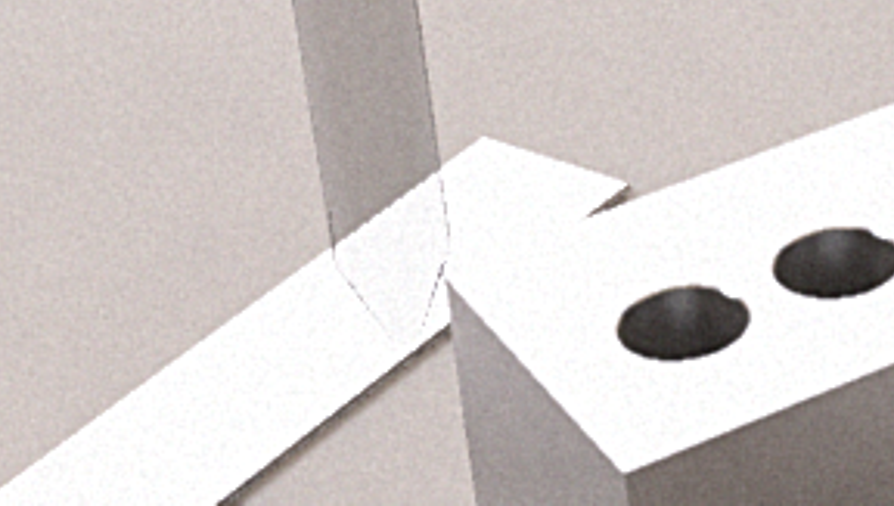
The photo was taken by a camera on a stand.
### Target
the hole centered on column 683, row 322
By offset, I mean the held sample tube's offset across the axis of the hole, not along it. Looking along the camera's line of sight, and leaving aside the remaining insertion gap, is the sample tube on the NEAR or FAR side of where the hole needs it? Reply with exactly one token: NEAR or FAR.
NEAR
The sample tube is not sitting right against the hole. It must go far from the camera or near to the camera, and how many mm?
Far from the camera, by 11 mm.
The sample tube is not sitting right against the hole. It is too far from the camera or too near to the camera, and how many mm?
Too near to the camera, by 11 mm.
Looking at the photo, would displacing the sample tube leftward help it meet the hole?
No
